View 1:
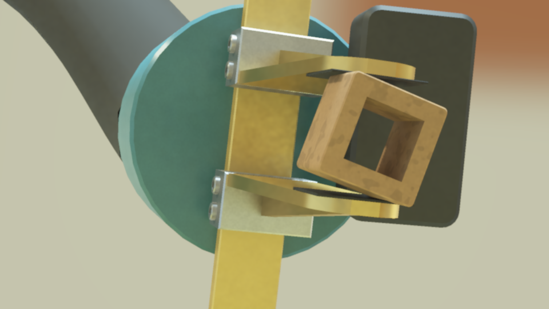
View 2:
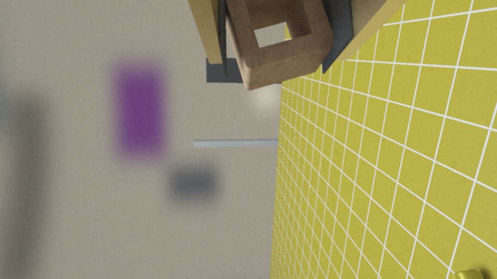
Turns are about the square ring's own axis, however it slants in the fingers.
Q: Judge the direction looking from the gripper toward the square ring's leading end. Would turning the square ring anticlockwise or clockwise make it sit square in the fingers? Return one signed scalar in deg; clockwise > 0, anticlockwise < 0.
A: +15
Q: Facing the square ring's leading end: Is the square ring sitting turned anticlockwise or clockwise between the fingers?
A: Clockwise
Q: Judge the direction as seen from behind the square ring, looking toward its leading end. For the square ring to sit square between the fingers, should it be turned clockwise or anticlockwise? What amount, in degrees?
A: Clockwise, 15°
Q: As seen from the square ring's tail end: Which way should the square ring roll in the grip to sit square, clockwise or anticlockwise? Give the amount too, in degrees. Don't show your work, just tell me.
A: Clockwise, 15°
